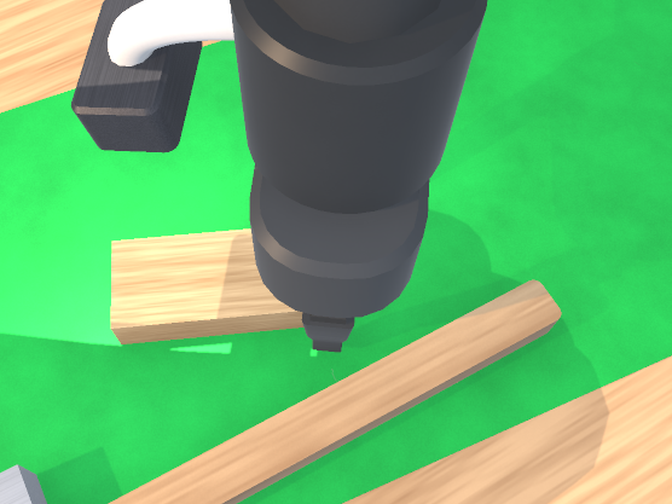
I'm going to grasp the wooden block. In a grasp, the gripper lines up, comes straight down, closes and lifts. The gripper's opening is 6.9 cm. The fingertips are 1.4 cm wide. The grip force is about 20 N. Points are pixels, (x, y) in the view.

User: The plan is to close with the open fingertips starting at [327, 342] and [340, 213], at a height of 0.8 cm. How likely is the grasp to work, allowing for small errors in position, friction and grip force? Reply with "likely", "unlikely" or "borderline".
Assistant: borderline
